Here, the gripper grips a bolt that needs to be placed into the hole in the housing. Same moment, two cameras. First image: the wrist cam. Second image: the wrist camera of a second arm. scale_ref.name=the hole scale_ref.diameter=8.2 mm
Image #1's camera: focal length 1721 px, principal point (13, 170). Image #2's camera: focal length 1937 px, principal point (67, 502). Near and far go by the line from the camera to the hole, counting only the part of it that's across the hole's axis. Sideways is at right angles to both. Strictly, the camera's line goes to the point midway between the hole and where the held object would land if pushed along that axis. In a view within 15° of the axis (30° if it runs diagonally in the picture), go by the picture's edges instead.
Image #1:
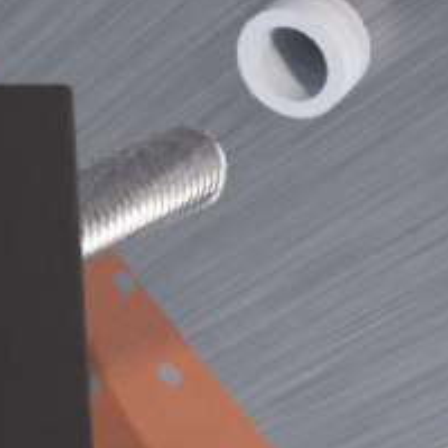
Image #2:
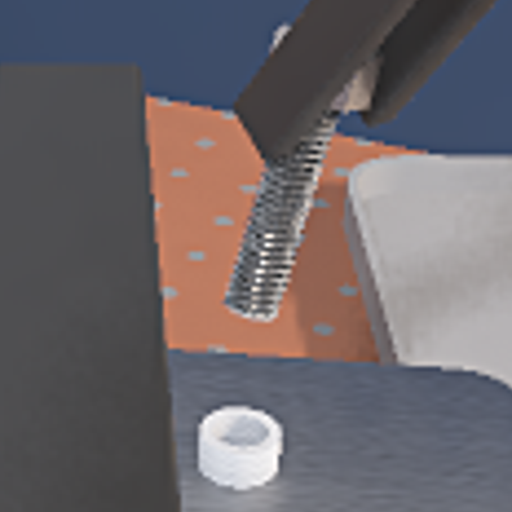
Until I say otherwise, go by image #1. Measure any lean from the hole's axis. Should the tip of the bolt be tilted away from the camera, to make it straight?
No
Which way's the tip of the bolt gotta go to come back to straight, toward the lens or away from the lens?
Toward
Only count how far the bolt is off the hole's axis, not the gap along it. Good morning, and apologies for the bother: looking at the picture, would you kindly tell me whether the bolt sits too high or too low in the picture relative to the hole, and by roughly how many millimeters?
Too low, by 0.7 mm
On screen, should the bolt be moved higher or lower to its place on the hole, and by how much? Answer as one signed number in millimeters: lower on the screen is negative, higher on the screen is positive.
+0.7 mm
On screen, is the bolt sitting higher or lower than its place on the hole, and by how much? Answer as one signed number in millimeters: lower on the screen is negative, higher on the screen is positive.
-0.7 mm
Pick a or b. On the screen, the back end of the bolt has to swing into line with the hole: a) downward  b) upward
a
